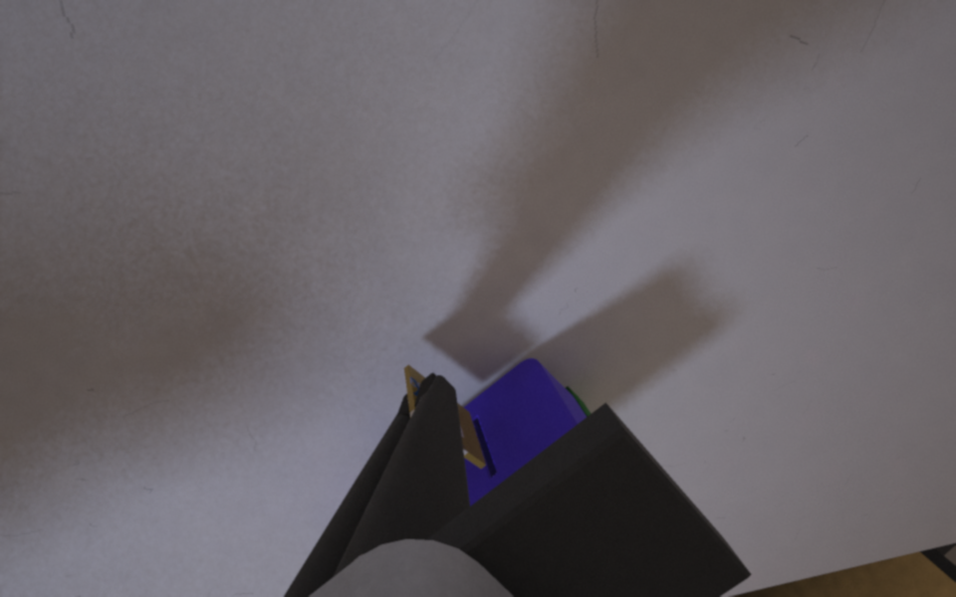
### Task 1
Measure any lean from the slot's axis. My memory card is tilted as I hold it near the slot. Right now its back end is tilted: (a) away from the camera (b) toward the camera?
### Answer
a
